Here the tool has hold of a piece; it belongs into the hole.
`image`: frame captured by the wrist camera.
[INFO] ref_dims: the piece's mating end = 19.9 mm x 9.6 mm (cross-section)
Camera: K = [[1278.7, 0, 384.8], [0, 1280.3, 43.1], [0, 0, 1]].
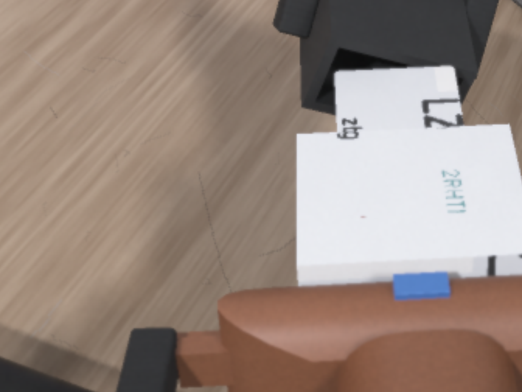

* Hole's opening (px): (389, 90)
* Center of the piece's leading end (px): (394, 90)
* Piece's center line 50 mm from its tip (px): (417, 308)
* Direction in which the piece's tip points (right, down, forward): [-0.06, -0.56, 0.82]
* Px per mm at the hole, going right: 5.8
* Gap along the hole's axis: 2.4 mm
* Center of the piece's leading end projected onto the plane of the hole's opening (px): (393, 81)
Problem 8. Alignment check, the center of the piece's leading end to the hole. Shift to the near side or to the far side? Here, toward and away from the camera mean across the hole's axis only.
Far side
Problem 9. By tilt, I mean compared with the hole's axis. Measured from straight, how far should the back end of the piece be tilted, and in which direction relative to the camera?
3°, away from the camera
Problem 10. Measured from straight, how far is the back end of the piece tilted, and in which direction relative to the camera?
3°, toward the camera
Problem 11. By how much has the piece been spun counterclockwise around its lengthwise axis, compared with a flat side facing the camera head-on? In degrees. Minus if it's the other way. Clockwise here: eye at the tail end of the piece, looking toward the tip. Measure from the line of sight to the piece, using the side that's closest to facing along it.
-4
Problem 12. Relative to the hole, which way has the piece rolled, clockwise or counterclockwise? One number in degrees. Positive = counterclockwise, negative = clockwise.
+21
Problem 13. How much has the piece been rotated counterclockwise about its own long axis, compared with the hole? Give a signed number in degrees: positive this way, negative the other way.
+21
